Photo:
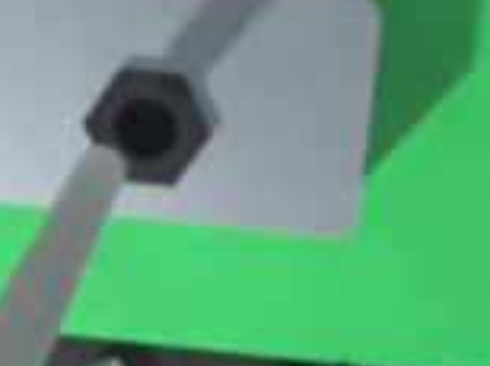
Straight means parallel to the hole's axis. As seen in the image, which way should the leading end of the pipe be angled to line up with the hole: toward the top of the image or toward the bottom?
bottom
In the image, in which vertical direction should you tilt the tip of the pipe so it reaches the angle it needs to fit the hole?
Down
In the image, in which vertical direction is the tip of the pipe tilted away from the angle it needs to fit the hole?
Up
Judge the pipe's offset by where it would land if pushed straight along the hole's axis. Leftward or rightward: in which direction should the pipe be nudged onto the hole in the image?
Rightward
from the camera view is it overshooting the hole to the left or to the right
to the left
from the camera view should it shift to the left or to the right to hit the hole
to the right
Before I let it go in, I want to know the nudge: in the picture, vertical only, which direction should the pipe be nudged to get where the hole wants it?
Up
